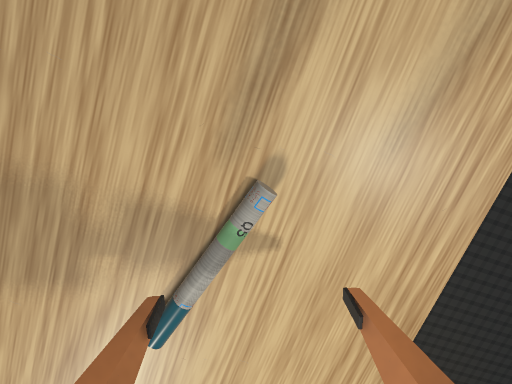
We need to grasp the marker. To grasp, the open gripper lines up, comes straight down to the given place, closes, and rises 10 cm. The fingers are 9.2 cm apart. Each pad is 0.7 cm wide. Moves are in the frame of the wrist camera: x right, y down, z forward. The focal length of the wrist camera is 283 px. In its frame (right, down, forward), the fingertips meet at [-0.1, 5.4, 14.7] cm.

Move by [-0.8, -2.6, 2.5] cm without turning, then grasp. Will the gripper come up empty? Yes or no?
Yes

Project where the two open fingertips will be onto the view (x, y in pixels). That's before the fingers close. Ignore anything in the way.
[164, 241] and [316, 235]

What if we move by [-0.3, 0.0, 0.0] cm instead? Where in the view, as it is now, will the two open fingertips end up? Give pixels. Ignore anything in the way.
[159, 300] and [337, 292]

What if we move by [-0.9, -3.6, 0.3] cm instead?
[149, 228] and [323, 222]

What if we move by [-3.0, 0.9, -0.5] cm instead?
[102, 323] and [287, 315]

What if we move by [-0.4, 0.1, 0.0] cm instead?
[156, 301] and [334, 294]

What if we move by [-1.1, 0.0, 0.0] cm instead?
[143, 300] and [321, 292]

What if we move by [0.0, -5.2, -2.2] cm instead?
[148, 201] and [357, 193]

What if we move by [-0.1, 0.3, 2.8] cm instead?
[178, 287] and [327, 281]
